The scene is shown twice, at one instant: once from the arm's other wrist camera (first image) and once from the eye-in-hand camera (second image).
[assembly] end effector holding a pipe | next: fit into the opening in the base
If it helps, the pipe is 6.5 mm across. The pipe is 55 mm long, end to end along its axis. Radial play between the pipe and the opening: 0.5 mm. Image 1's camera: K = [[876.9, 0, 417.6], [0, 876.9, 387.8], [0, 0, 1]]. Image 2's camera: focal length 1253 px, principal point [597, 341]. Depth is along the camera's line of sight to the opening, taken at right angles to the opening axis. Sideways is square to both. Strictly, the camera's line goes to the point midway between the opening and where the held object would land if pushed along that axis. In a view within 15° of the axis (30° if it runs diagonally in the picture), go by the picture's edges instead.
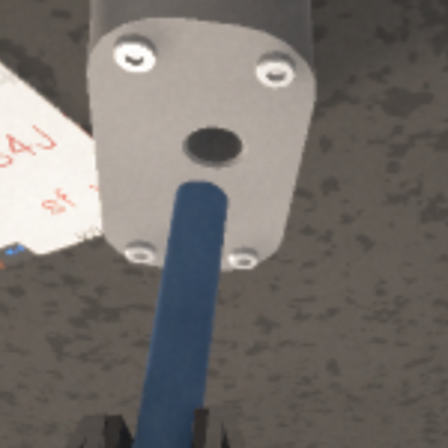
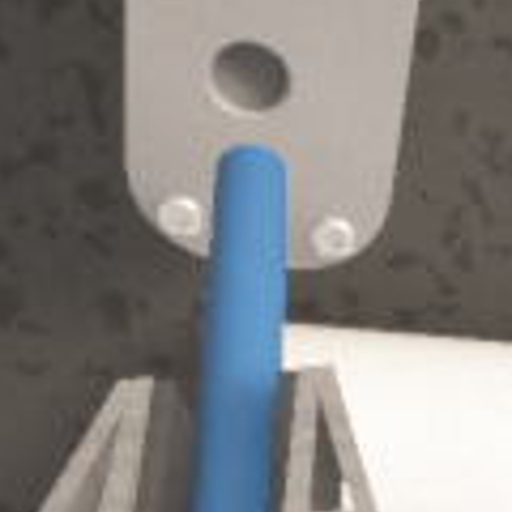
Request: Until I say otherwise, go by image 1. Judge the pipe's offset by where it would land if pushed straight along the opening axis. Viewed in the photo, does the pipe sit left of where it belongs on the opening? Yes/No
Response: Yes

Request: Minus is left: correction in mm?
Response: 1.7 mm

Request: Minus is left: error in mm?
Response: -1.7 mm

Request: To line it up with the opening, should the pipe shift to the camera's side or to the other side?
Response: the other side

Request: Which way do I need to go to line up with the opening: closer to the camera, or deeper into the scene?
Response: Deeper into the scene.

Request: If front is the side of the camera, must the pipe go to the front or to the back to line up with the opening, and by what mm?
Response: To the back, 4.0 mm.

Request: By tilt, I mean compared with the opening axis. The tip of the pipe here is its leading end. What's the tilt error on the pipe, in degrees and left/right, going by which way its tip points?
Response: 6° right

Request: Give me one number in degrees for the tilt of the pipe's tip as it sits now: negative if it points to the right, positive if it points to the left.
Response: -6°

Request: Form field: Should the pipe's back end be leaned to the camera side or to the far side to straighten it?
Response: The back end should be leaned 8° to the far side.
